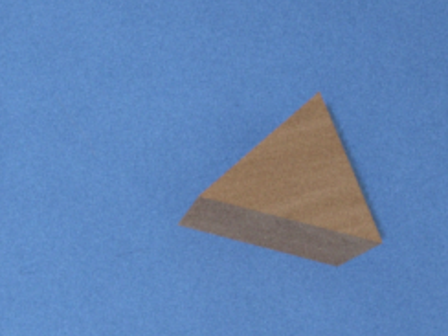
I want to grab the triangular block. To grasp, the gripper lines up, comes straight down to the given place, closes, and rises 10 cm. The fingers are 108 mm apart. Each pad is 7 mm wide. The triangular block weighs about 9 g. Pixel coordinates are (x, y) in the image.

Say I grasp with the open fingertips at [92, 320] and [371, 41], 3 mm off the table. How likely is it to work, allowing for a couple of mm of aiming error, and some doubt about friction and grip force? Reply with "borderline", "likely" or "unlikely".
likely
